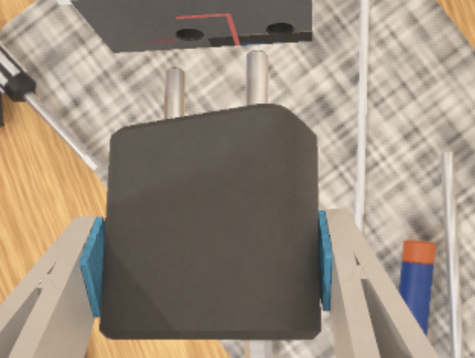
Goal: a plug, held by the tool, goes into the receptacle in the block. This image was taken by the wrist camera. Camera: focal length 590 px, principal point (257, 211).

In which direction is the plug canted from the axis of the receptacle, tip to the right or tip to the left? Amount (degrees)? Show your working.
Tip at (215, 62)
50 mm back along its center line: (210, 307)
If it were straight, that would be at (217, 308)
The difference has a component of 6.4 px to the left
At about 5.23 px/mm, that's 6.4 / 5.23 = 1.2 mm
Its rear end leans asin(1.2 / 50) = 1° that way, so its tip points to the right
Final answer: right, 1°
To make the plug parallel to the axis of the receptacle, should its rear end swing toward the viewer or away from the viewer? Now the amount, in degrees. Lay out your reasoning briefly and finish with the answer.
If it were straight, the plug would be seen about 68° from end-on
It's seen about 64° from end-on
Its rear end leans 68 - 64 = 4° toward the viewer, so its tip points away from the viewer
Final answer: away, 4°
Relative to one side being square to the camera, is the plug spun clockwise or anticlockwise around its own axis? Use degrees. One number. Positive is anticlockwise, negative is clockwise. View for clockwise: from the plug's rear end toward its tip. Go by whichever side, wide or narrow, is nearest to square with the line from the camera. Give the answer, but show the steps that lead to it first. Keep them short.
Across its tip, its midline runs from (167, 72) to (266, 52)
Square to the camera, that would run from (158, 60) to (270, 64)
So it's rolled about 29° anticlockwise
Final answer: +29
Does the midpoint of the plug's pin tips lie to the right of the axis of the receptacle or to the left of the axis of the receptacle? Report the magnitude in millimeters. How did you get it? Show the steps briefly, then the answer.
Tip at (215, 62), receptacle at (234, 32)
Gap along the axis ≈ 6.7 mm
Pushed straight in, it lands at (214, 32)
Its miss has a component of 19.7 px to the left
Scale that way ≈ 4.81 px/mm
Offset = 19.7 / 4.81 = 4.1 mm
Final answer: left, 4.1 mm
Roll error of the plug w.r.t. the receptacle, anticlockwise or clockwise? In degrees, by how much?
anticlockwise, 18°
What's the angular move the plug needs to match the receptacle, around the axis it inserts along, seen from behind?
18 degrees clockwise
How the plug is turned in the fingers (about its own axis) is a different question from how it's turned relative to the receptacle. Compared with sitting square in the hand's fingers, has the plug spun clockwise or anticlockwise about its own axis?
anticlockwise
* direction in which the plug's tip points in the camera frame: [0.00, -0.98, 0.21]
